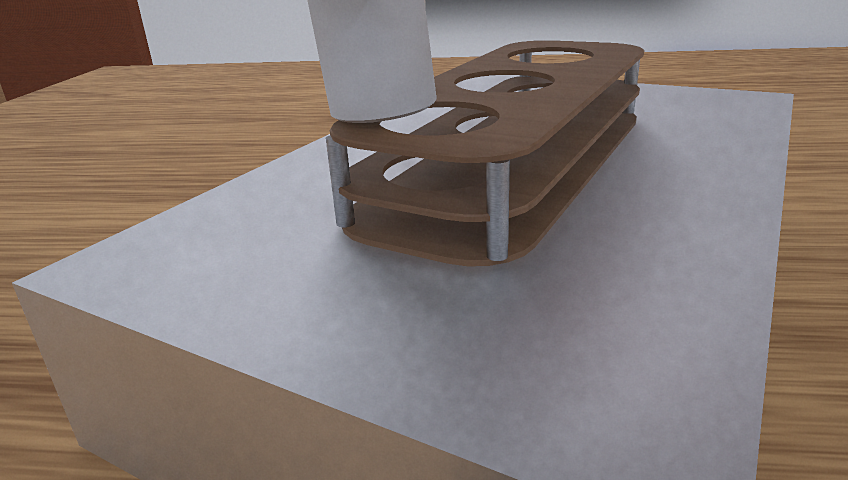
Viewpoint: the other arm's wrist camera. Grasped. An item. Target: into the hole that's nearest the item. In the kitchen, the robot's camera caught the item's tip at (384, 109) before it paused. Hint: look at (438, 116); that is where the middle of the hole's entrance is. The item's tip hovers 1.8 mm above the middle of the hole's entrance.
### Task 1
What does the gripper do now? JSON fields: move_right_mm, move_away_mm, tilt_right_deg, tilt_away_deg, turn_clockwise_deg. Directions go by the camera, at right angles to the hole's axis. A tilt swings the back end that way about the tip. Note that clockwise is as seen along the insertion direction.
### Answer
{"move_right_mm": 14.0, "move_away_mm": -3.6, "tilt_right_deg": 5, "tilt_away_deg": -2, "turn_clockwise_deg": 0}

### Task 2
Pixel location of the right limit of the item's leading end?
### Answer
(431, 102)

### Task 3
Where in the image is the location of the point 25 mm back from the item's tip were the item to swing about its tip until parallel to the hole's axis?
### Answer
(376, 7)

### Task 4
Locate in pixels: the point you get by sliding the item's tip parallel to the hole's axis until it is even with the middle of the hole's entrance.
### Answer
(384, 116)
